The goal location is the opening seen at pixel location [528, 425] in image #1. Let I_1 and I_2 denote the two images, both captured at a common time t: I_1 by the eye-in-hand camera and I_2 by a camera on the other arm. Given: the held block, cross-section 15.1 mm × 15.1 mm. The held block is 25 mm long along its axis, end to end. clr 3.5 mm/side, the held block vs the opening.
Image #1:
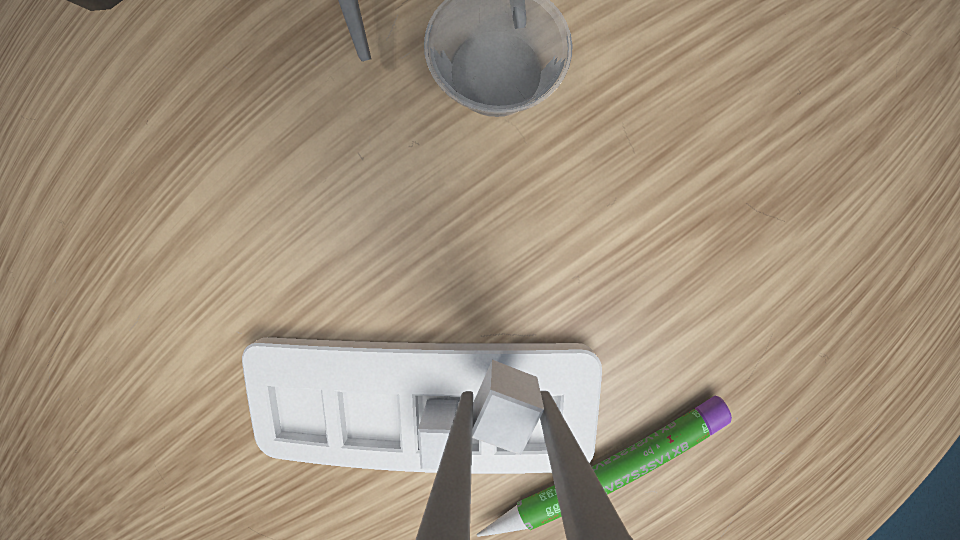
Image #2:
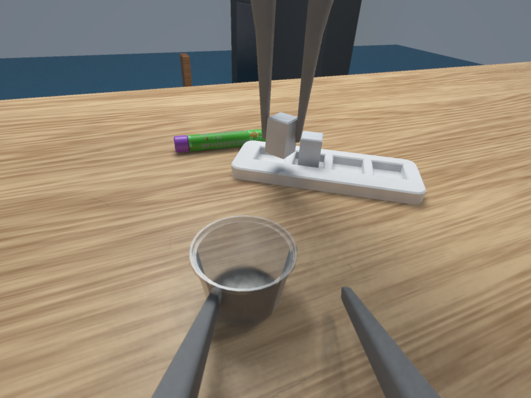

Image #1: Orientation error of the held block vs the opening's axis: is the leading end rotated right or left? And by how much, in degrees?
Right, 2°
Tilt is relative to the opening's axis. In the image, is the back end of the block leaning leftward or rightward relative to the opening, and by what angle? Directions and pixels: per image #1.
Leftward, 2°
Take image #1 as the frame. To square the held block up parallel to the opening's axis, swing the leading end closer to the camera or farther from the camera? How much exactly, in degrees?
Farther, 1°
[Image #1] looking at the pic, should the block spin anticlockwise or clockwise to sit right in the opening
anticlockwise
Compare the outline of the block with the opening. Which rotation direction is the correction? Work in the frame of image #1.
Counterclockwise
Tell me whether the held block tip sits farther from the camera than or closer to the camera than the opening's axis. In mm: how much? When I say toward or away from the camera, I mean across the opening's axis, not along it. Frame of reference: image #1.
Closer, 20 mm
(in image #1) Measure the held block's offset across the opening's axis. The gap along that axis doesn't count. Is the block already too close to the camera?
Yes
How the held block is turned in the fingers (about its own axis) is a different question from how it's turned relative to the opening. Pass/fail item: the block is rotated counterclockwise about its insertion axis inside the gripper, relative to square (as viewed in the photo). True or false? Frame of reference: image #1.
False
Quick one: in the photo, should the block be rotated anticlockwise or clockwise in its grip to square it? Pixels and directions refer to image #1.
It should be rotated anticlockwise in its grip.
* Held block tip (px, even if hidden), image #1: [505, 388]
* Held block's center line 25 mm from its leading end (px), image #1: [506, 424]
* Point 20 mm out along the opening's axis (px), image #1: [534, 454]
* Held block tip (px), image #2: [279, 152]
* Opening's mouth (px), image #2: [271, 153]
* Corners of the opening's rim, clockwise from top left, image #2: [260, 146], [288, 149], [283, 162], [253, 158]
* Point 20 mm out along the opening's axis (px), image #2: [272, 128]
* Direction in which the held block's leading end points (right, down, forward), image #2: [-0.07, 0.83, 0.56]
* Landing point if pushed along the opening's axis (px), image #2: [278, 167]
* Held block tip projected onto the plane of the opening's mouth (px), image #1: [503, 375]
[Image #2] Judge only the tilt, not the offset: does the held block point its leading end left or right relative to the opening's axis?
Left
